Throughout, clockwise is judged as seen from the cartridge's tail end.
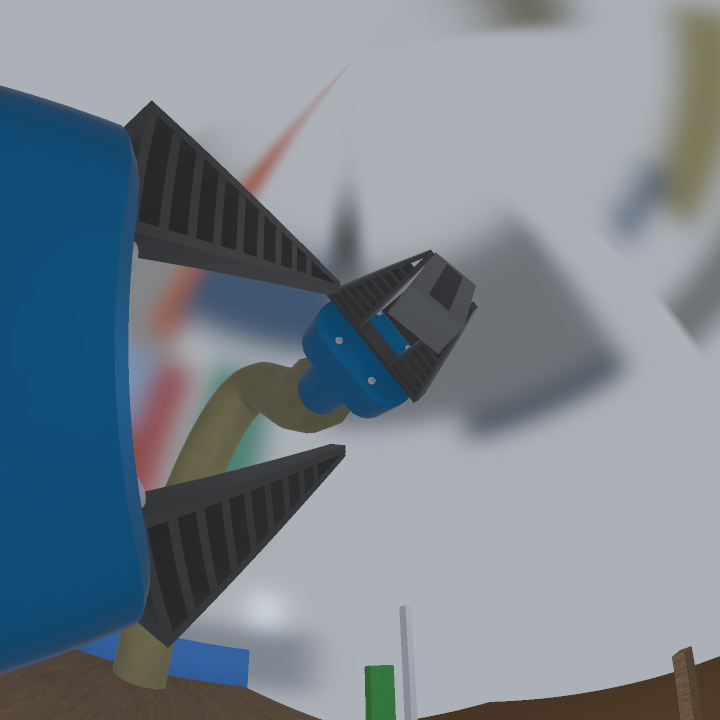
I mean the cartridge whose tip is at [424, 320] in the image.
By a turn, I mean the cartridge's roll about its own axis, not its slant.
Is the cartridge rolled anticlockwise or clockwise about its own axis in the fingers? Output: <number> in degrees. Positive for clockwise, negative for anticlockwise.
8.9

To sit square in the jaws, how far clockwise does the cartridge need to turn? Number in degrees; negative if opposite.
-8.9
